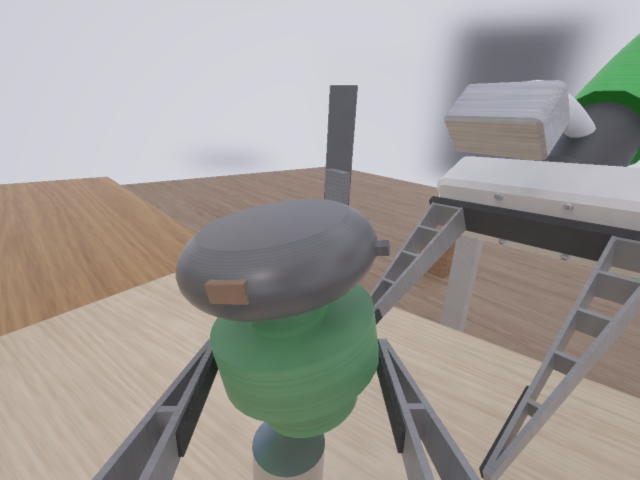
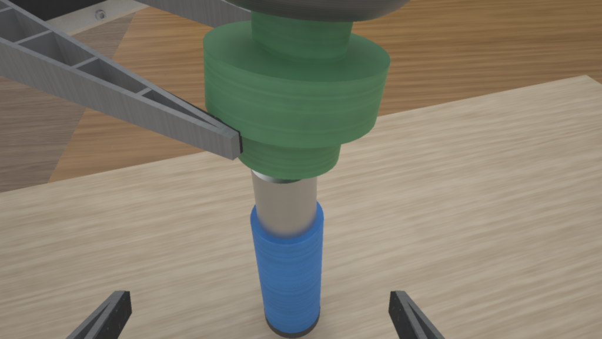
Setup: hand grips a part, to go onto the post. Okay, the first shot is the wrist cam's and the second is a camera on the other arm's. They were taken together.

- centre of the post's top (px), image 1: [289, 441]
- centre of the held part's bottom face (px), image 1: [310, 395]
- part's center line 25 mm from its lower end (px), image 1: [296, 331]
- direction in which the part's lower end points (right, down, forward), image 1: [0.15, 0.93, 0.34]
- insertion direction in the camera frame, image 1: [-0.05, 0.94, 0.34]
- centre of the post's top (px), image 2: [283, 159]
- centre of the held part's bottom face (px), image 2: [287, 149]
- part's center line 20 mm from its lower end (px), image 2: [293, 88]
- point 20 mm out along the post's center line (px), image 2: [280, 111]
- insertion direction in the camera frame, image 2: [0.02, 0.72, 0.69]
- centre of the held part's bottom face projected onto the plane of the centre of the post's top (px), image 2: [288, 178]
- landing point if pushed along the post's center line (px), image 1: [308, 423]
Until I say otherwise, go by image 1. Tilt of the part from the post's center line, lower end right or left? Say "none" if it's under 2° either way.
right
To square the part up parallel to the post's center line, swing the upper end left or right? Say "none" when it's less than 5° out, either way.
right
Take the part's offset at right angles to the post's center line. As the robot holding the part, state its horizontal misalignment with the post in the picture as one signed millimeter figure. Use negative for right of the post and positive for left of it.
-6 mm
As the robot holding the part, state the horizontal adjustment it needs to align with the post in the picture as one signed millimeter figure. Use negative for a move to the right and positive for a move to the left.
+6 mm
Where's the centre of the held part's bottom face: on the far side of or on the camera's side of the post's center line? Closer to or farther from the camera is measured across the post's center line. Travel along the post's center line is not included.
far side
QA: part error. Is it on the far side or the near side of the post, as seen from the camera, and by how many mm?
Far side, 7 mm
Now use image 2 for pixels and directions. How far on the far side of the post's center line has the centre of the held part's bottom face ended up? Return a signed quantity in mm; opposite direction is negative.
-9
